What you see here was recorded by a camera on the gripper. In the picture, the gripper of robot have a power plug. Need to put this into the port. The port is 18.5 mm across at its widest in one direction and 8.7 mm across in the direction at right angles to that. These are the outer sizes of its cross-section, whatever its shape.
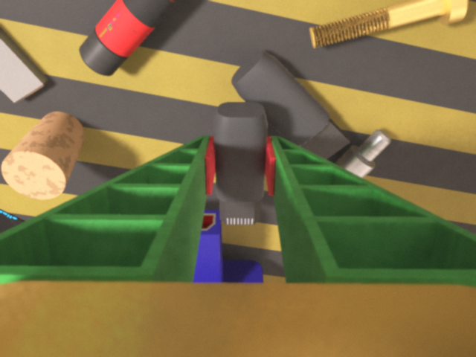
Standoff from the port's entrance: 1.4 mm
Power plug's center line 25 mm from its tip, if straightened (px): (240, 174)
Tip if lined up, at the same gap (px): (192, 219)
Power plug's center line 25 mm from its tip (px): (240, 174)
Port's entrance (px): (192, 221)
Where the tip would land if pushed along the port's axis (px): (239, 220)
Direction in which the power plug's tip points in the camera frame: [0.00, 0.78, 0.62]

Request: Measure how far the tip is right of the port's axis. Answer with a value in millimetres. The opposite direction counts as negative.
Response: 21.3

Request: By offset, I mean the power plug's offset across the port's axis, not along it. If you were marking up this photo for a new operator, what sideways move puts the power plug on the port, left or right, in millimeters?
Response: Left, 21.3 mm
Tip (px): (239, 218)
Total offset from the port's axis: 21.3 mm
